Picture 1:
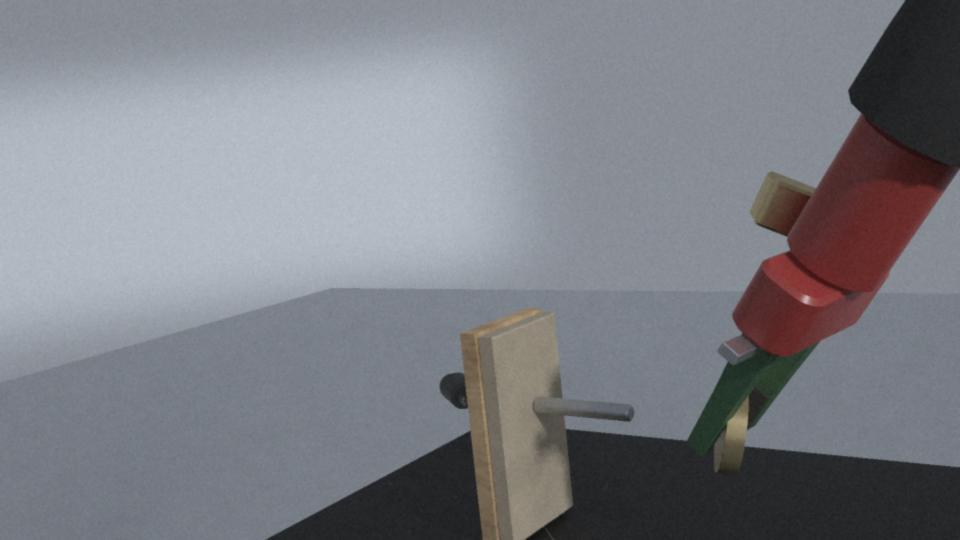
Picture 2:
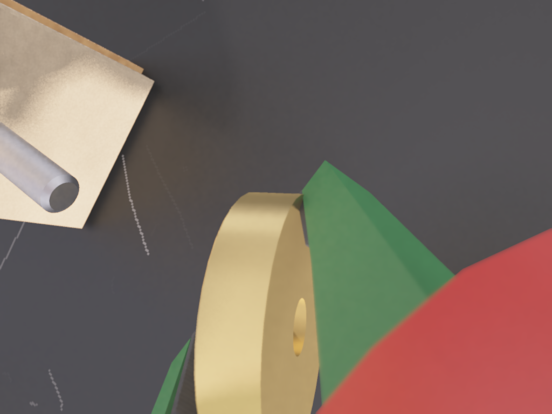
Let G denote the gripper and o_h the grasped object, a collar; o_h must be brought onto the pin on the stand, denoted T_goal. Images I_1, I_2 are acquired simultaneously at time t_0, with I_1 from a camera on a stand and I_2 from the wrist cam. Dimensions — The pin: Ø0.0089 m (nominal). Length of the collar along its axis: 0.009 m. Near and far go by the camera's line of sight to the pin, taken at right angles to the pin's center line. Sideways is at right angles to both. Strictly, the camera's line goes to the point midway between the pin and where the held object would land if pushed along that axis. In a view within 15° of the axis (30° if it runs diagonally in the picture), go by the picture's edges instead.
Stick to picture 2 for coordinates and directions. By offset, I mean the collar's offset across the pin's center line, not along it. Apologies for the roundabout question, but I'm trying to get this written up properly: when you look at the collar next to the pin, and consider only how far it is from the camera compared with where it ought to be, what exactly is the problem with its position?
It's too far from the camera
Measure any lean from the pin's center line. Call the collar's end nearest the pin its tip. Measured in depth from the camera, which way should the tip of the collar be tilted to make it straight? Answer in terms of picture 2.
Away from the camera
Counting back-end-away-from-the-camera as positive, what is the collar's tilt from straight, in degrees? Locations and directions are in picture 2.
2 degrees
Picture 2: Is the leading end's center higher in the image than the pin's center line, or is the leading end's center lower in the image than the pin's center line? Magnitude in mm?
2.4 mm higher
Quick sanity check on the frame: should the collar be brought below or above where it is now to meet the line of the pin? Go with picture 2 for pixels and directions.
Below
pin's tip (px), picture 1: [631, 413]
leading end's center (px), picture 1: [721, 427]
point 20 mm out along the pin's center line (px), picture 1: [667, 416]
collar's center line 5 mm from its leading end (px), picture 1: [731, 429]
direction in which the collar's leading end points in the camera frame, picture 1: [-0.98, -0.13, 0.13]
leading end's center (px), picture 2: [246, 321]
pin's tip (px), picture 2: [63, 196]
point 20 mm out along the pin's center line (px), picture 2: [125, 245]
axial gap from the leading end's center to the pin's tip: 47.8 mm
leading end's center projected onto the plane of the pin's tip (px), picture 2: [79, 193]
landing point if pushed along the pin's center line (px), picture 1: [633, 418]
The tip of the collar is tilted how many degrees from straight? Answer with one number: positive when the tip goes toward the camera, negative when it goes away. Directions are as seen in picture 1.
+30°
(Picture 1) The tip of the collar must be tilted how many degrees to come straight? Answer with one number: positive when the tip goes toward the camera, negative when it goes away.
-30°
